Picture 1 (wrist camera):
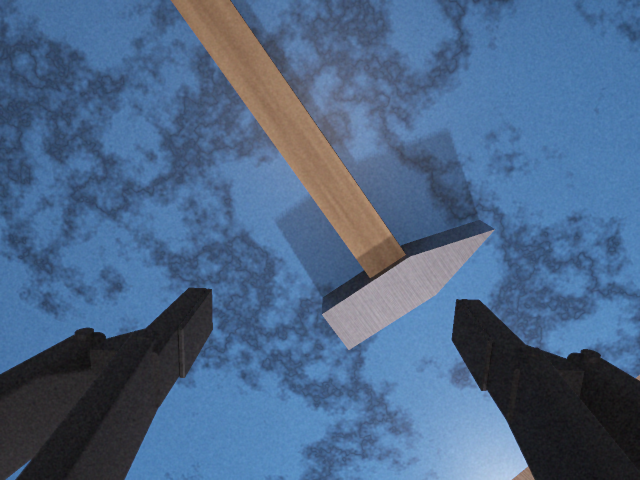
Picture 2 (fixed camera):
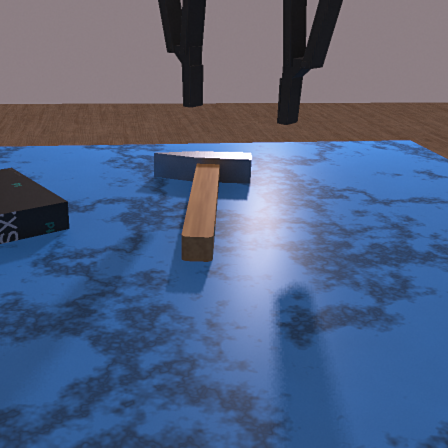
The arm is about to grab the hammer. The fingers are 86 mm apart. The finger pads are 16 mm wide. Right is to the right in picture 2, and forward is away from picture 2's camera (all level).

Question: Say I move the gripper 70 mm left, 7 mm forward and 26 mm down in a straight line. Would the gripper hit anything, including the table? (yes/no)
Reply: no
